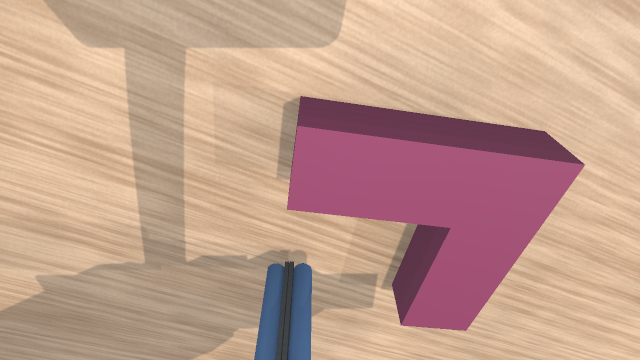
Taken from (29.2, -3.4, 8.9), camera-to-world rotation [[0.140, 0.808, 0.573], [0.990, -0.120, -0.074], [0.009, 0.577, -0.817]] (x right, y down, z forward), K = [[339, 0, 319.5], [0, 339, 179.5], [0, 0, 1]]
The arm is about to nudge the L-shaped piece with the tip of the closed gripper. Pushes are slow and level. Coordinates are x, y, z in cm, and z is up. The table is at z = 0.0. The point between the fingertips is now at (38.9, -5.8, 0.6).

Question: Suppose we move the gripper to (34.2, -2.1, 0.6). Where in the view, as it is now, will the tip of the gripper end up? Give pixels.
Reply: (386, 150)

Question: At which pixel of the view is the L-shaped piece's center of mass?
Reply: (434, 213)

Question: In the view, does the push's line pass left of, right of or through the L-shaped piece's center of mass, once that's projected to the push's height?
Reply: Left of it

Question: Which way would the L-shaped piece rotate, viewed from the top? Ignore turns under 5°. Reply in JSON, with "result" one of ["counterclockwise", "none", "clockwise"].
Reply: {"result": "clockwise"}

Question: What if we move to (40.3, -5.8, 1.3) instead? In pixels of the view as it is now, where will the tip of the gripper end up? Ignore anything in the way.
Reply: (296, 310)
